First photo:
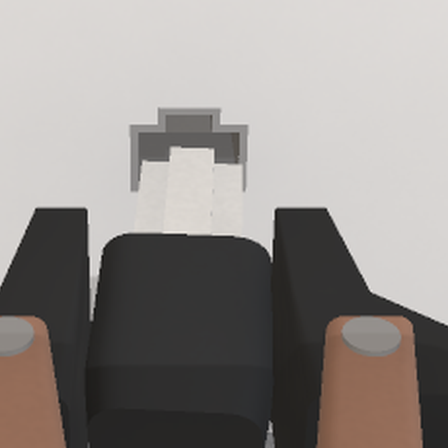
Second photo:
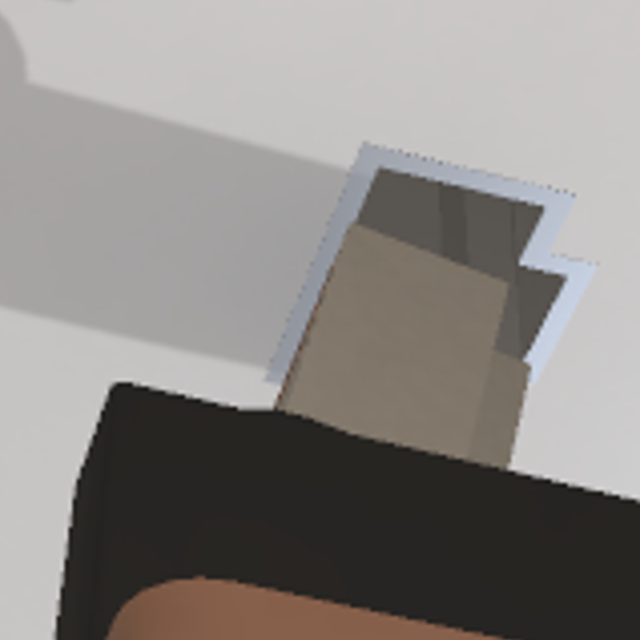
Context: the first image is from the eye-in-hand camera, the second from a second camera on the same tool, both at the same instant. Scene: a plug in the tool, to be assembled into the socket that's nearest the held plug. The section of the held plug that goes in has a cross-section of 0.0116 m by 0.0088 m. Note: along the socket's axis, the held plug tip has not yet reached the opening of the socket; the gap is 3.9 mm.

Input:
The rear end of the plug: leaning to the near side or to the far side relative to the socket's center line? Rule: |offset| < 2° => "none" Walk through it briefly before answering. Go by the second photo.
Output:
Leading end at (383, 356)
10 mm back along its center line: (334, 518)
If it were straight, that would be at (387, 547)
The difference has a component of 24.2 px to the near side
At about 17.57 px/mm, that's 24.2 / 17.57 = 1.4 mm
Its rear end leans asin(1.4 / 10) = 8° that way, so its leading end points to the far side
Answer: Near side

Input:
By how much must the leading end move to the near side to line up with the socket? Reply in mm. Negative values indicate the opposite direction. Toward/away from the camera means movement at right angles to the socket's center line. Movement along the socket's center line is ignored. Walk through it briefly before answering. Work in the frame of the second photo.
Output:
The second photo: leading end at (383, 356), socket at (415, 291)
The first photo: leading end at (192, 183), socket at (188, 158)
Let g be the gap along the axis, d the offset away from the second photo's camera, and s the offset to the right in the second photo
s ≈ -1.3 mm
In the second photo it looks 2.6 mm out along the axis: 0.69 g + 0.72 d + 0.01 s = 2.6
In the first photo it looks 0.3 mm across the axis (right is positive): 0.96 d - 0.27 s = 0.3
Solving: g = 3.8 mm, d = -0.1 mm
Answer: -0.1

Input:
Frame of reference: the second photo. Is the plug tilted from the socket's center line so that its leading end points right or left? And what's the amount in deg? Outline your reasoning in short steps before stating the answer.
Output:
Leading end at (383, 356)
10 mm back along its center line: (334, 518)
If it were straight, that would be at (387, 547)
The difference has a component of 51.4 px left
At about 27.0 px/mm, that's 51.4 / 27.0 = 1.9 mm
Its rear end leans asin(1.9 / 10) = 11° that way, so its leading end points right
Answer: 11° right

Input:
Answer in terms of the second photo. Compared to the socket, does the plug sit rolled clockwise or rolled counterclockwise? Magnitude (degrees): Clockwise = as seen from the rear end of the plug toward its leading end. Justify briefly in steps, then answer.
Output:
Across its leading end, its midline runs from (281, 316) to (485, 395)
Matched to the socket, that would run from (281, 316) to (485, 395)
So it's rolled about 0°
Answer: 0°
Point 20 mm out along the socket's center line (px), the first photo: (193, 243)
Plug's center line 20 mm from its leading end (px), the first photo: (183, 308)
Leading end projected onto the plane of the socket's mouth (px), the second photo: (382, 289)
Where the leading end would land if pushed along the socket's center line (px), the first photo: (191, 168)
